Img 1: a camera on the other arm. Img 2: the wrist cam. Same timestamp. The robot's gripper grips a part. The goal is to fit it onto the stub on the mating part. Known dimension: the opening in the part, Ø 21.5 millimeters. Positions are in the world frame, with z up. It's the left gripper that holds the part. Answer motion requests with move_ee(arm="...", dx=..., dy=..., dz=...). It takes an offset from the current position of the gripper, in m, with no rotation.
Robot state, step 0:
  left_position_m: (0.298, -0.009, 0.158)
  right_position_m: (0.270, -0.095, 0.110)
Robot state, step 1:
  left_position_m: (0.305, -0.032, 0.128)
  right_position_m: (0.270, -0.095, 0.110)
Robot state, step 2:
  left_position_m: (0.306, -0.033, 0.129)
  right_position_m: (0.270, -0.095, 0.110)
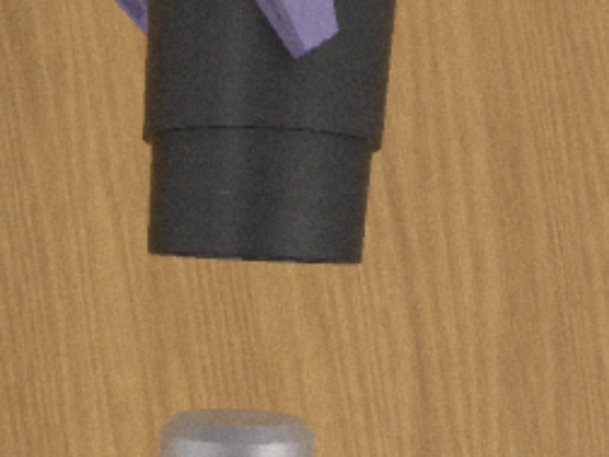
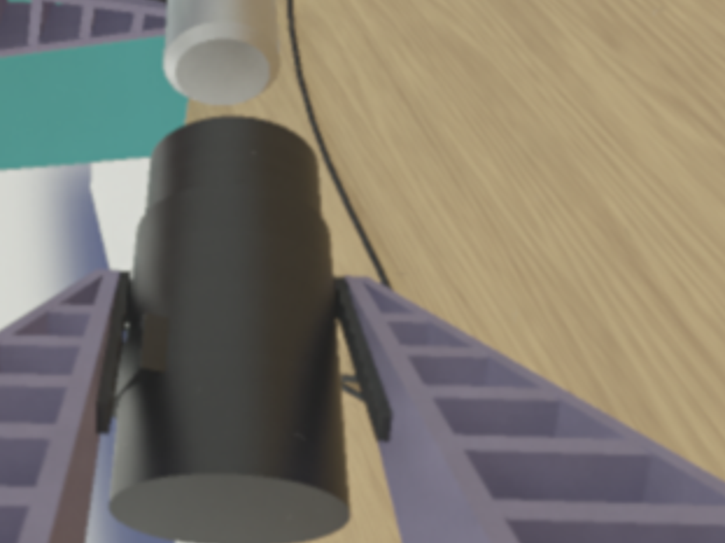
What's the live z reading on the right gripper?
0.110 m
